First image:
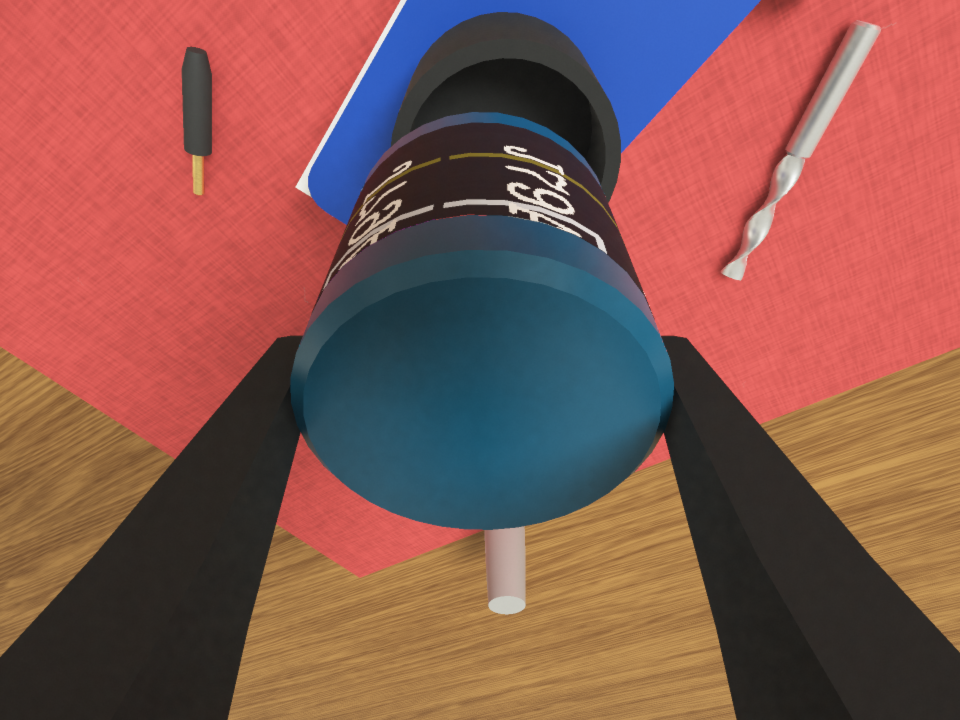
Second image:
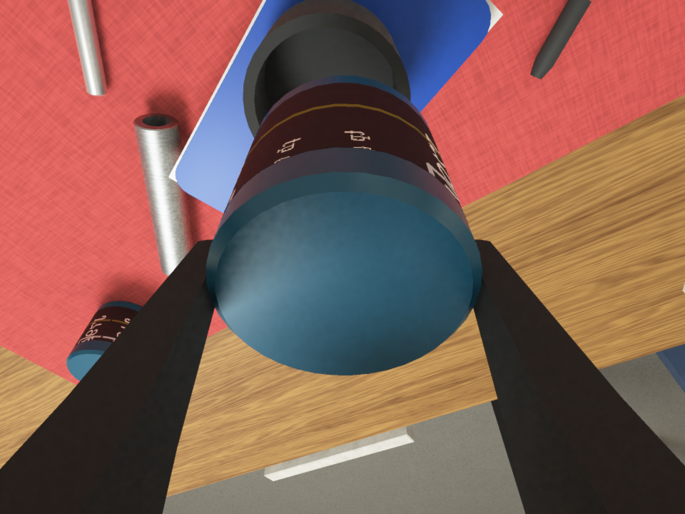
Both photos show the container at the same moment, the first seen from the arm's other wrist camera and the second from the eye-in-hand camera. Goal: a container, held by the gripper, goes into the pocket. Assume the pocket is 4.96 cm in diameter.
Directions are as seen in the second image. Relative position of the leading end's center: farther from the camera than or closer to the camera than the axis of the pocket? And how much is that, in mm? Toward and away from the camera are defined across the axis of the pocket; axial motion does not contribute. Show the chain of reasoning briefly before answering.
The second image: leading end at (343, 167), pocket at (327, 108)
The first image: leading end at (482, 239), pocket at (505, 168)
Let g be the gap along the axis, d the offset away from the second image's camera, and s the offset to the right in the second image
s ≈ 5.7 mm
In the second image it looks 14.4 mm out along the axis: 0.34 g + 0.94 d - 0.05 s = 14.4
In the first image it looks 12.6 mm out along the axis: 0.36 g - 0.92 d - 0.14 s = 12.6
Solving: g = 40.1 mm, d = 1.1 mm
Final answer: farther, 1.1 mm

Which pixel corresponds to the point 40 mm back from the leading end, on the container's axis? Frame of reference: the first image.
(482, 376)

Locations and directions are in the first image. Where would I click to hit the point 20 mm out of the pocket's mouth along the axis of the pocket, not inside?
(507, 202)

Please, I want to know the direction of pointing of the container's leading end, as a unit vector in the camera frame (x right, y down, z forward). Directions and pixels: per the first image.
[0.00, -0.64, 0.77]

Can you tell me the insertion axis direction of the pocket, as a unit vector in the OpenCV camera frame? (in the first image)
[0.00, -0.64, 0.77]

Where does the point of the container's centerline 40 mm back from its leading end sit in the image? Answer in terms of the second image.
(343, 264)

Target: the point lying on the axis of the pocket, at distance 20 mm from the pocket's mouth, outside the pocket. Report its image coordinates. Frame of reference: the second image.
(325, 132)

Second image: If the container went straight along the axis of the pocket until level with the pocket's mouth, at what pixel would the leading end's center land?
(343, 113)

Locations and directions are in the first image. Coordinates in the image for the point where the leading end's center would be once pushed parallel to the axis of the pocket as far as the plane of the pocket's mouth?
(482, 162)
